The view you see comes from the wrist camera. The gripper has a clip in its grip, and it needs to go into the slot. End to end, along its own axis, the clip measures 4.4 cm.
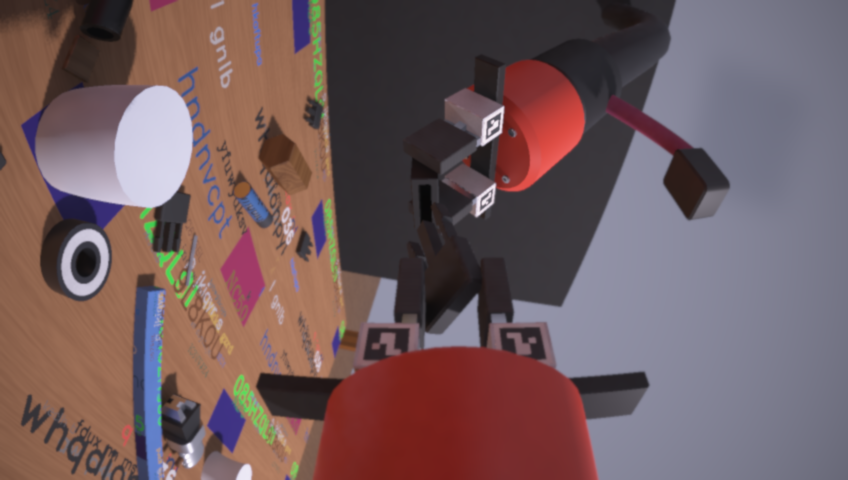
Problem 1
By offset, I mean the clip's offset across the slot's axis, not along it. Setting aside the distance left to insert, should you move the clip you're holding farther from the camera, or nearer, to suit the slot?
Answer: Farther
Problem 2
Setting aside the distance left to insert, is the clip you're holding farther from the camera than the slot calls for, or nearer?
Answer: Nearer
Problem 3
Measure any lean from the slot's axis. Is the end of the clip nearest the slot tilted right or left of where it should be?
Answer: left
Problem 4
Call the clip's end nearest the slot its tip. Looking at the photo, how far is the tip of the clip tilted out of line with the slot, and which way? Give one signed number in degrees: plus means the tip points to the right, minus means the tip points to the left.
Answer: -15.0°
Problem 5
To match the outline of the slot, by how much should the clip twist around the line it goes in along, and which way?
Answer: Anticlockwise, 31.1°.
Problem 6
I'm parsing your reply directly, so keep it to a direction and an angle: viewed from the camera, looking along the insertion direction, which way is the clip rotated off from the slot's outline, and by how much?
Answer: clockwise 31.1°
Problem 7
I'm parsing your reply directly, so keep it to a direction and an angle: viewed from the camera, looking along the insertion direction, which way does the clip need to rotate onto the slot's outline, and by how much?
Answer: counterclockwise 31.1°
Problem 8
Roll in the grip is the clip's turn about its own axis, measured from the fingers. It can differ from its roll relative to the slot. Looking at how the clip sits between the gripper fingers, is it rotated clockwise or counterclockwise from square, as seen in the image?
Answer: Clockwise
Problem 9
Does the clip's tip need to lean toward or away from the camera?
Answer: It needs to lean toward the camera.
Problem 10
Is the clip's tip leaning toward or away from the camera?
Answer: It's leaning away from the camera.
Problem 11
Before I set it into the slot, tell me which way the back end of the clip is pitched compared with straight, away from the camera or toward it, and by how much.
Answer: Toward the camera by 5.2°
